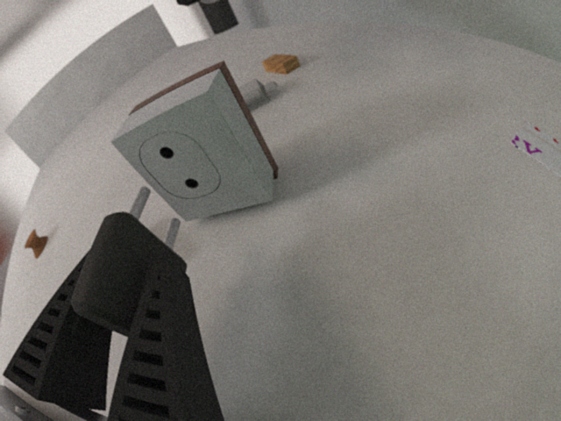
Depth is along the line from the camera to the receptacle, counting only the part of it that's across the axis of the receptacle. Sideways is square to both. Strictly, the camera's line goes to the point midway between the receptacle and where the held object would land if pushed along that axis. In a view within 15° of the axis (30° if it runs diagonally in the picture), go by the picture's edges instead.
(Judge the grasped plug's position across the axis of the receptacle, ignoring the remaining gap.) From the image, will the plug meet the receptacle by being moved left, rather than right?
No

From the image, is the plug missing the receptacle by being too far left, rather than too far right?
Yes

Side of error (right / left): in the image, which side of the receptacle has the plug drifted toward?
Left

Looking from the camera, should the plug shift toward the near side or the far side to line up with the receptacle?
Near side

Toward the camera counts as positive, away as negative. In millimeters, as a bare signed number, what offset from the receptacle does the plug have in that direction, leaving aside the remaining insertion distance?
-3

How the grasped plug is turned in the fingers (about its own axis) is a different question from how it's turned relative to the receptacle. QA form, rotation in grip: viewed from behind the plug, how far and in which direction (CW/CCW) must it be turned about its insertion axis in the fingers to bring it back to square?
17° CW

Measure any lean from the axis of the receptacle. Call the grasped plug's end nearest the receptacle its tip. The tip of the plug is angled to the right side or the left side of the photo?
It is angled to the right side.

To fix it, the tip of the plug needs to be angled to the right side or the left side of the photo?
It needs to be angled to the left side.

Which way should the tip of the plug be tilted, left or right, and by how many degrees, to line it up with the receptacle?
Left, 2 degrees
